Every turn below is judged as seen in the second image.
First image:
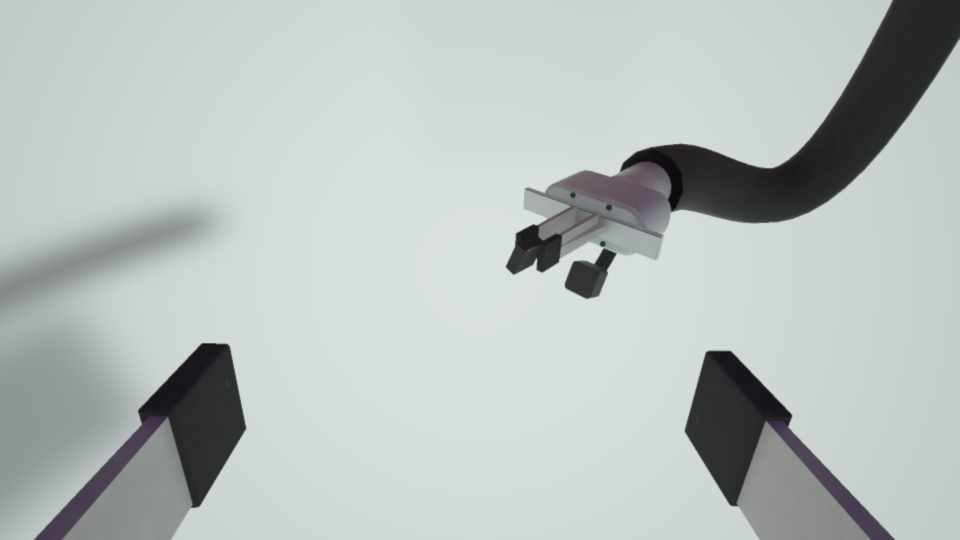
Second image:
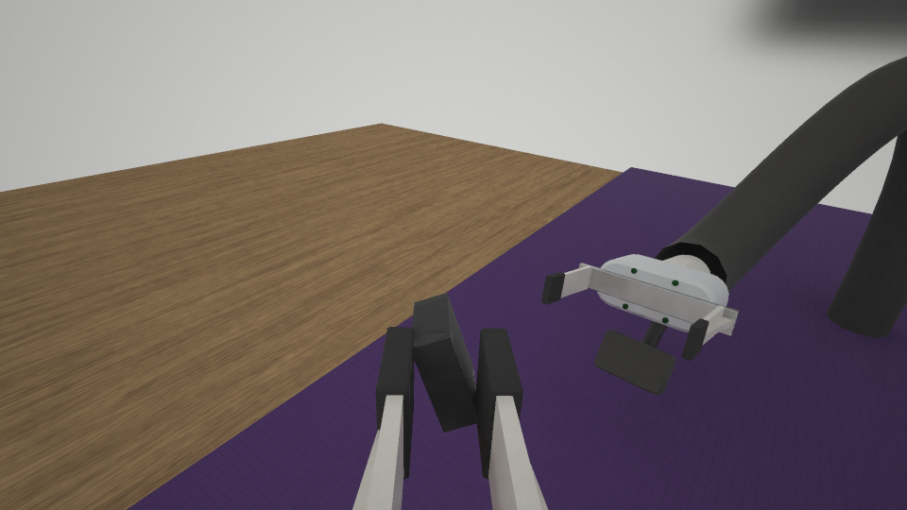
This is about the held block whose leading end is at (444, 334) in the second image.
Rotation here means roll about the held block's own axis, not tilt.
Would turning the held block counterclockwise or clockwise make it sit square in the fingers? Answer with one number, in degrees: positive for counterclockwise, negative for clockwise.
-20
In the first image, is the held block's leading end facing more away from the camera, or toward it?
toward
